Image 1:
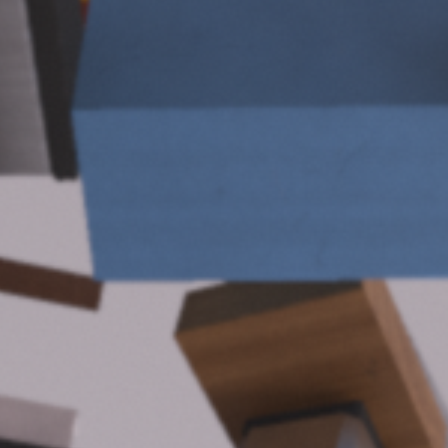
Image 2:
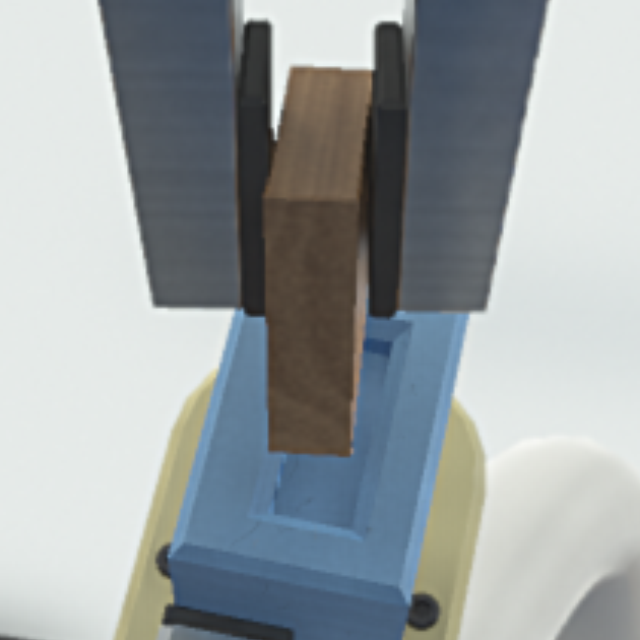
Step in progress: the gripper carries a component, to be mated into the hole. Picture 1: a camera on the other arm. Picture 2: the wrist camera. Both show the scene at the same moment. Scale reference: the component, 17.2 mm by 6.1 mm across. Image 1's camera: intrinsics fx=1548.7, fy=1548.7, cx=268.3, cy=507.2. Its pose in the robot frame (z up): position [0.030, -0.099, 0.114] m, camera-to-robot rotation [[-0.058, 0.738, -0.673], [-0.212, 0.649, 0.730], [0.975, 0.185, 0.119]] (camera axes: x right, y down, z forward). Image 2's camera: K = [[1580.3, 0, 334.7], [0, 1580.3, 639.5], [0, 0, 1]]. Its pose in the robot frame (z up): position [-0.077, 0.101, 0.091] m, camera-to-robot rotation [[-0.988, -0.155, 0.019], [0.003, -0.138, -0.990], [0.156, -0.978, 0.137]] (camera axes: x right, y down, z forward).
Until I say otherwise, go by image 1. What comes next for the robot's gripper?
Swing the component's back end 21 degrees left and 6 degrees away from the camera, pivoting on its leading end. Roll it 7 degrees clockwise, as seen from its back end. Shift the component 0.2 cm right and 0.1 cm away from the camera. Then push it straight in.
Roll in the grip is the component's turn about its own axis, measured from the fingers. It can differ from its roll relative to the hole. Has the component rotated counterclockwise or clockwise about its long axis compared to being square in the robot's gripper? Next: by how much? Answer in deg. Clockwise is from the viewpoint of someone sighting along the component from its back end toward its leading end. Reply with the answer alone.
4 degrees clockwise
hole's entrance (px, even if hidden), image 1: (287, 207)
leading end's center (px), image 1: (270, 289)
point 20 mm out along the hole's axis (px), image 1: (290, 388)
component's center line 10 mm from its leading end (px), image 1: (312, 377)
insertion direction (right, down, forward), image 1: [-0.02, -0.67, -0.74]
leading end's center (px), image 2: (319, 383)
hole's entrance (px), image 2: (333, 417)
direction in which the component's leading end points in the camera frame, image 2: [-0.02, 0.68, 0.73]
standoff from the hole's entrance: 0.8 cm
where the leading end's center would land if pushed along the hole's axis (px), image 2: (316, 431)
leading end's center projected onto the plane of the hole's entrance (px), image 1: (268, 215)
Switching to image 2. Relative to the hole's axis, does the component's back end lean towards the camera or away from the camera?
away
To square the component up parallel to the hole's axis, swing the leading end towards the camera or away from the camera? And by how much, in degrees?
22 degrees away
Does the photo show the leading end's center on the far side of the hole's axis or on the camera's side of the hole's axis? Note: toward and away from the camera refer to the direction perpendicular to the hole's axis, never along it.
camera's side
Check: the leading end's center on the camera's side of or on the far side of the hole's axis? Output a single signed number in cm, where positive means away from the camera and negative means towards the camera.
-0.1
